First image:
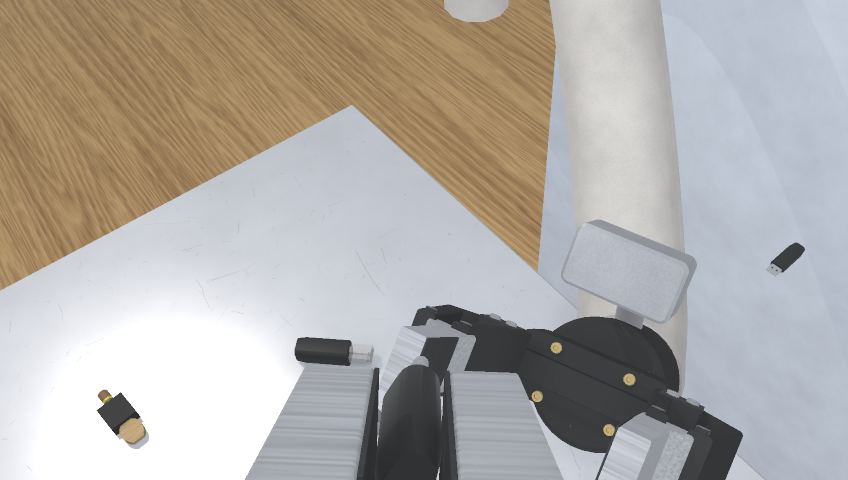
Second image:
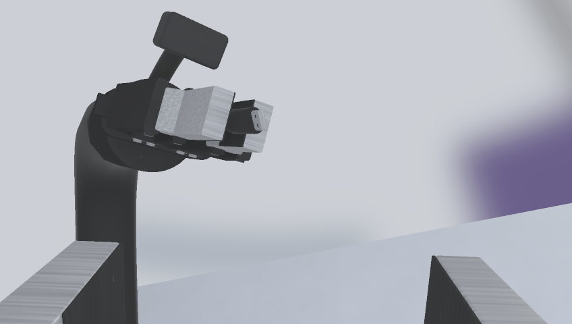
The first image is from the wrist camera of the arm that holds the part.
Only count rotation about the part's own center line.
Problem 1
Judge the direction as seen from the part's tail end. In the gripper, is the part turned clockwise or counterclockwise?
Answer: Clockwise
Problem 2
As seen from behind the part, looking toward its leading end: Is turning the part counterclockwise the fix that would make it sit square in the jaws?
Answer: Yes
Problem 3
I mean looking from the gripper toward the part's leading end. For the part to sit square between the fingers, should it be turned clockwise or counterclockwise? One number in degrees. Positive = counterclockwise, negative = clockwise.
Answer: 30
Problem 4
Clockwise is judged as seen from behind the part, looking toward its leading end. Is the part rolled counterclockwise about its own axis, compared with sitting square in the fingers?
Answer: No
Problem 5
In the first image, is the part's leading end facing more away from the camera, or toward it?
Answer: Away
